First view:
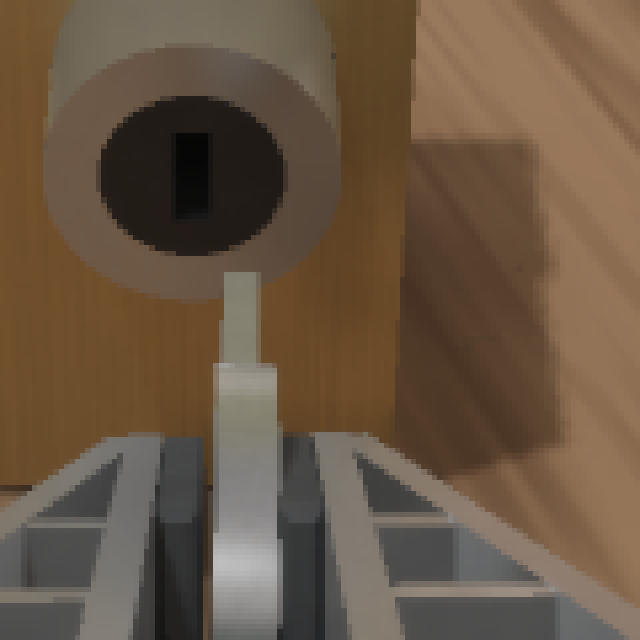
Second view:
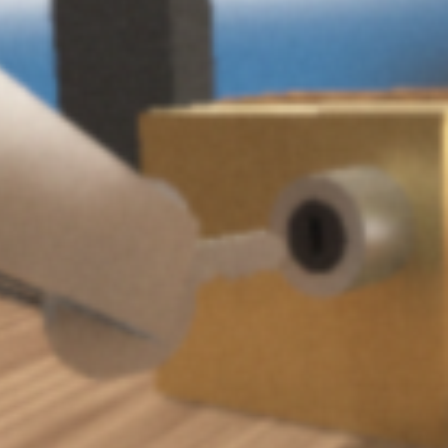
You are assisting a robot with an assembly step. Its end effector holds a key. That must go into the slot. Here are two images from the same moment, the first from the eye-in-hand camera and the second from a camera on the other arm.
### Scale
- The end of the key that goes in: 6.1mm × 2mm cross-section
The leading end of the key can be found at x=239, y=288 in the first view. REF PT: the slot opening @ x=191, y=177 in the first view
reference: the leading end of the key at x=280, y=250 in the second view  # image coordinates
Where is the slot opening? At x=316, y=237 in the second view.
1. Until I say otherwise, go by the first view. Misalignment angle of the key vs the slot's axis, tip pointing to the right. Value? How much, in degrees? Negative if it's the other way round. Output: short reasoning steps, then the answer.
Tip at x=239, y=288
30 mm back along its center line: x=239, y=605
If it were straight, that would be at x=241, y=620
The difference has a component of 3.1 px to the left
At about 19.47 px/mm, that's 3.1 / 19.47 = 0.2 mm
Its rear end leans asin(0.2 / 30) = 0° that way
Answer: 0
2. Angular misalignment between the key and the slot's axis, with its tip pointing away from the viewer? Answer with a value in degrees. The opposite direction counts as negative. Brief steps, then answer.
Tip at x=239, y=288
30 mm back along its center line: x=239, y=605
If it were straight, that would be at x=241, y=620
The difference has a component of 14.0 px toward the viewer
At about 14.57 px/mm, that's 14.0 / 14.57 = 1.0 mm
Its rear end leans asin(1.0 / 30) = 2° that way, so its tip points away from the viewer
Answer: 2
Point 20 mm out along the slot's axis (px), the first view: x=188, y=360
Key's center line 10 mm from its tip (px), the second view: x=237, y=258
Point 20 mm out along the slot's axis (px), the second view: x=233, y=256
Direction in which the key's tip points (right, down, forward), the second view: [0.70, -0.21, 0.68]
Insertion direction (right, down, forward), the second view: [0.70, -0.24, 0.67]
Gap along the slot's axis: 12.5 mm
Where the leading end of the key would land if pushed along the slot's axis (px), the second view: x=331, y=238
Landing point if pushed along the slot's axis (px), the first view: x=238, y=177
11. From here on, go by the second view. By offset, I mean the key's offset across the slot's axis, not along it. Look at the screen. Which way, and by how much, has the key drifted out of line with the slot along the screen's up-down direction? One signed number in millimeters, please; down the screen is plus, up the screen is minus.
+0.7 mm
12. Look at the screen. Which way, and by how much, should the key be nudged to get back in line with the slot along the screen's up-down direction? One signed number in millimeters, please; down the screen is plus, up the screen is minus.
-0.7 mm
